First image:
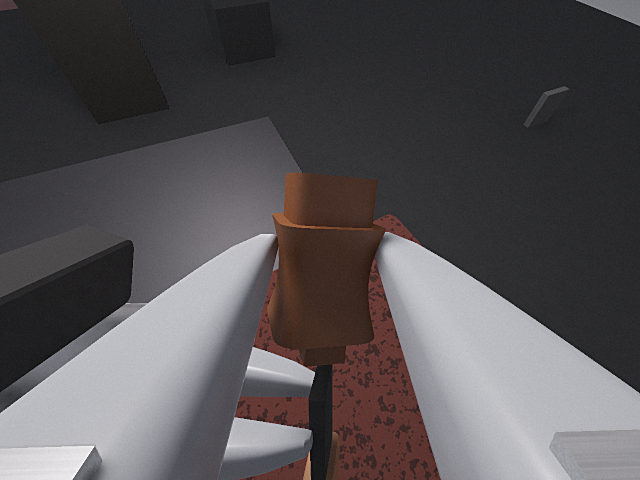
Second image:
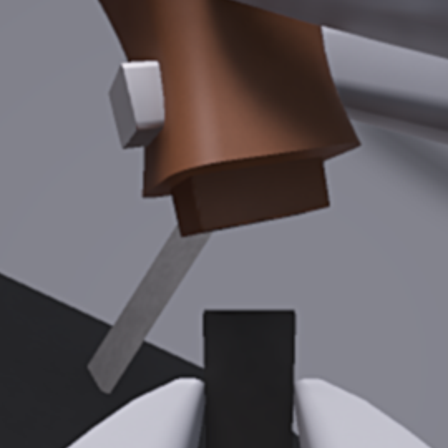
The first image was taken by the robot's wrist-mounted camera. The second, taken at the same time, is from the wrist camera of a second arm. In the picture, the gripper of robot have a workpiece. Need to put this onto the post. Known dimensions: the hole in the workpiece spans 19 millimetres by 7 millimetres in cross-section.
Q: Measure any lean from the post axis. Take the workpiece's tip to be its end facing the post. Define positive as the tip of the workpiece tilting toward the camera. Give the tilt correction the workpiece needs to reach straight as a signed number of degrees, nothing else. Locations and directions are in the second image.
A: -3

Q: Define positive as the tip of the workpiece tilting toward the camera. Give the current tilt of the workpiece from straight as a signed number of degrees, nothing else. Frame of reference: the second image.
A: 3

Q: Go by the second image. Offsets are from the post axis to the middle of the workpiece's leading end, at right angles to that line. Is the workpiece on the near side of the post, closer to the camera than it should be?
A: Yes

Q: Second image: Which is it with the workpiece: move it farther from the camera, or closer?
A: Move it farther from the camera, 1.6 mm.

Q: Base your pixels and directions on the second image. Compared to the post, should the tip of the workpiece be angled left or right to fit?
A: Left.

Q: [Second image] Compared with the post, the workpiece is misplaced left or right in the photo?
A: Right
